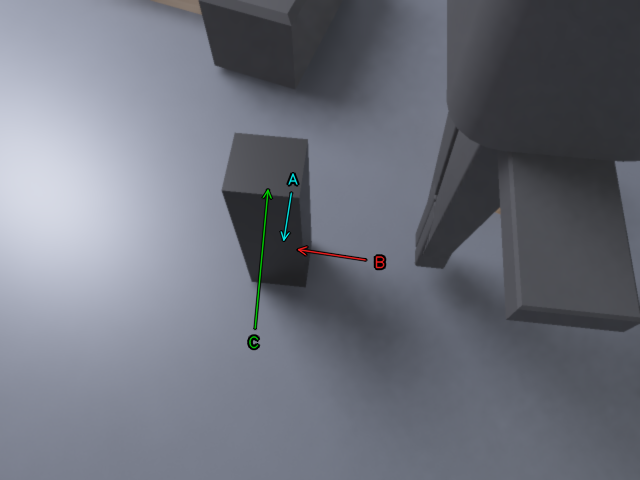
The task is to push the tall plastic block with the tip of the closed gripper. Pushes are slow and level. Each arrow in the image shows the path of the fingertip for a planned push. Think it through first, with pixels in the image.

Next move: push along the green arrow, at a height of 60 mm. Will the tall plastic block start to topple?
Center of mass: [275, 221]
Path: [255, 328] to [268, 190]
The push is 60 mm up, and the edge of the base is 11 mm past the center of mass.
Tipping takes table friction over about 0.2, and most tables have more.
Answer: Yes
